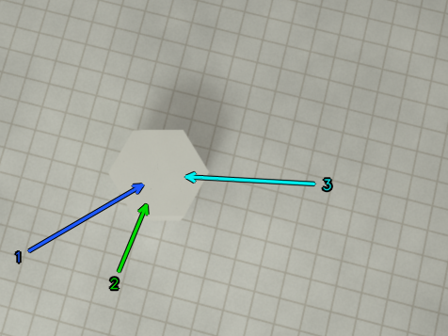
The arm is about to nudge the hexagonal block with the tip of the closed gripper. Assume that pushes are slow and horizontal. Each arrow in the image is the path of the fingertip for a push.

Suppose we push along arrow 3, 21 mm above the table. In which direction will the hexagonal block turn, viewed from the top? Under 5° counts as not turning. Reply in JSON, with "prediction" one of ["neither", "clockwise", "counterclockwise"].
{"prediction": "neither"}
